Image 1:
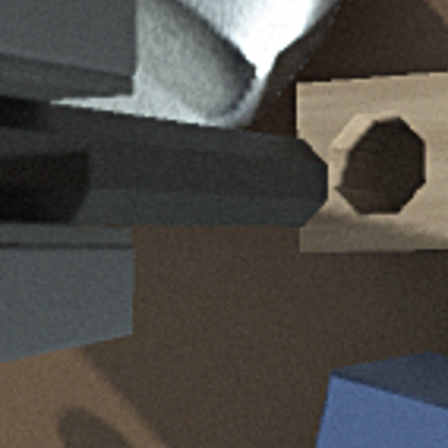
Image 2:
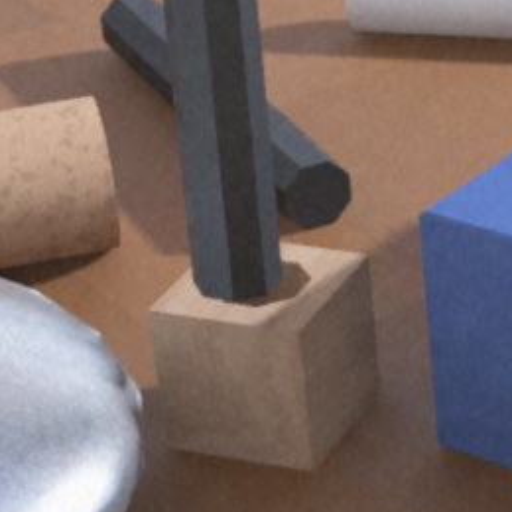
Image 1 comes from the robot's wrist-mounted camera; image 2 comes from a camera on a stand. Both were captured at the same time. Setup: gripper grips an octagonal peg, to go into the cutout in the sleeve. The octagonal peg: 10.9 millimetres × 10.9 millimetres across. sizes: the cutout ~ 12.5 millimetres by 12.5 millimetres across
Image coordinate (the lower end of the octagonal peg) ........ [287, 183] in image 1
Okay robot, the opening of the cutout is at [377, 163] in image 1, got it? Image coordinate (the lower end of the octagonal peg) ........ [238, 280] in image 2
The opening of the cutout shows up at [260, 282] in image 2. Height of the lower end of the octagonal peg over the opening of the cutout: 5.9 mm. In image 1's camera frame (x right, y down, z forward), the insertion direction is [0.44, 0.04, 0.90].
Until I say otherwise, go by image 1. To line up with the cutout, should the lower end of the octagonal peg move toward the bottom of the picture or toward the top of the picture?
Up

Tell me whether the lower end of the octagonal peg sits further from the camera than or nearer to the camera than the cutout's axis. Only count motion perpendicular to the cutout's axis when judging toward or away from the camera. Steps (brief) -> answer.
Image 1: leading end at [287, 183], cutout at [377, 163]
Image 2: leading end at [238, 280], cutout at [260, 282]
Let g be the gap along the axis, d the offset away from image 1's camera, and s the offset downward in image 1
s ≈ 3.9 mm
In image 1 it looks 10.7 mm out along the axis: 0.37 g + 0.93 d - 0.03 s = 10.7
In image 2 it looks 0.5 mm out along the axis: 0.88 g - 0.37 d - 0.3 s = 0.5
Solving: g = 5.8 mm, d = 9.3 mm
Answer: Further

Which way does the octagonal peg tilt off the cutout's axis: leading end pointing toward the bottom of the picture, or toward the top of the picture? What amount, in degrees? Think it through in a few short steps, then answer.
Leading end at [287, 183]
50 mm back along its center line: [62, 165]
If it were straight, that would be at [62, 157]
The difference has a component of 8.0 px toward the bottom of the picture
At about 10.72 px/mm, that's 8.0 / 10.72 = 0.7 mm
Its back end leans asin(0.7 / 50) = 1° that way, so its leading end points toward the top of the picture
Answer: Up, 1°

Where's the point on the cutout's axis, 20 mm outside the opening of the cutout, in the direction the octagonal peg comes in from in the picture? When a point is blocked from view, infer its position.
[313, 153]

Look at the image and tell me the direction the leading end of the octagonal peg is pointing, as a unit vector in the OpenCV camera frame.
[0.44, 0.03, 0.90]

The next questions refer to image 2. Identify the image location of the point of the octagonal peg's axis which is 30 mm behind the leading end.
[217, 75]

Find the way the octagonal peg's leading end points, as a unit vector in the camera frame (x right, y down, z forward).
[0.00, 0.89, 0.46]

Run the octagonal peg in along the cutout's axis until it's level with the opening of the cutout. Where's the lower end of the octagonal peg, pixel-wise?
[242, 319]

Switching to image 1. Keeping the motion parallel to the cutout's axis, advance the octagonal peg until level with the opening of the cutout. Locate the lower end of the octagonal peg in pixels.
[306, 185]

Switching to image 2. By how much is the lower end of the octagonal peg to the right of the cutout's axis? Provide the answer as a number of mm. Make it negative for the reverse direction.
-2.8

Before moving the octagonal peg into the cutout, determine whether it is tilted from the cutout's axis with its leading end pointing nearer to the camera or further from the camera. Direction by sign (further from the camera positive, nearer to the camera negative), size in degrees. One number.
0
